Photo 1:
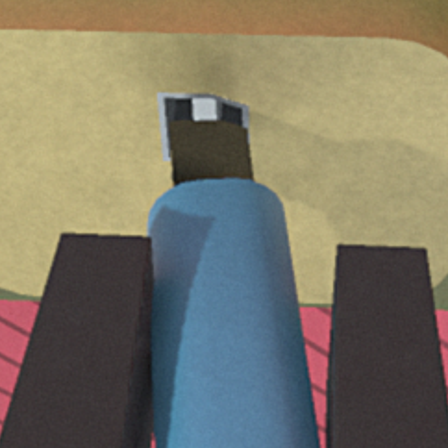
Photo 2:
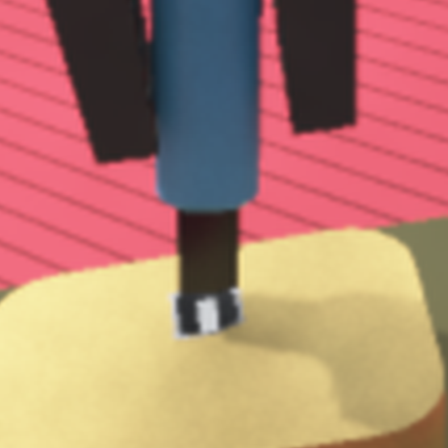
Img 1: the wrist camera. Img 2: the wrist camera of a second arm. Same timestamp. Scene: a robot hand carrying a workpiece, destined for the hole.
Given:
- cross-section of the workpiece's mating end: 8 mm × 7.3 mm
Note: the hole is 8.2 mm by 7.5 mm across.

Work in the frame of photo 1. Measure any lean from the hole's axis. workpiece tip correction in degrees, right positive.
7

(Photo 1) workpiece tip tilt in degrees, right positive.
-7

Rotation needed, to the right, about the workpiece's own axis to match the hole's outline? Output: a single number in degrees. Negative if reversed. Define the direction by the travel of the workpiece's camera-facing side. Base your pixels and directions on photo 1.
-2

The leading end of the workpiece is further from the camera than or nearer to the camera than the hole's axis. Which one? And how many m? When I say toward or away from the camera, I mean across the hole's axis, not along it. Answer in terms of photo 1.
Nearer, 0.001 m

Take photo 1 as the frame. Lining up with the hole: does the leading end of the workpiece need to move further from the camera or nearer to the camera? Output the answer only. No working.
Further

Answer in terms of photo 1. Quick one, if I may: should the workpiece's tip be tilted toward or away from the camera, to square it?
Toward
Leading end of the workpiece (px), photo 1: (208, 151)
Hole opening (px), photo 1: (204, 128)
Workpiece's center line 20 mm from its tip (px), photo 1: (222, 299)
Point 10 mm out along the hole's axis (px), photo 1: (196, 204)
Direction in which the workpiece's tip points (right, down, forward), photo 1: [-0.12, -0.57, 0.81]
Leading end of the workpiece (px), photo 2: (208, 278)
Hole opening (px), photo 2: (207, 310)
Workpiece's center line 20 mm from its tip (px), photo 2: (206, 118)
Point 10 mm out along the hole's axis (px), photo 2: (195, 243)
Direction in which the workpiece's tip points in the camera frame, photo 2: [0.00, 0.74, 0.67]
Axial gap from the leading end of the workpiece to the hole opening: 0.004 m
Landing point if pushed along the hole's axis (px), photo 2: (212, 305)
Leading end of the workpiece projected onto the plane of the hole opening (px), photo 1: (212, 121)

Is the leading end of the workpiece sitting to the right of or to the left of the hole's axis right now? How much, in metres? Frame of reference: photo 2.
Right, 0.001 m

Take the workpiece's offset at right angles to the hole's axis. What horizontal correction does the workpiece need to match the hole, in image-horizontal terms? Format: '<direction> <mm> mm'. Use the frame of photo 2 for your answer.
left 1 mm
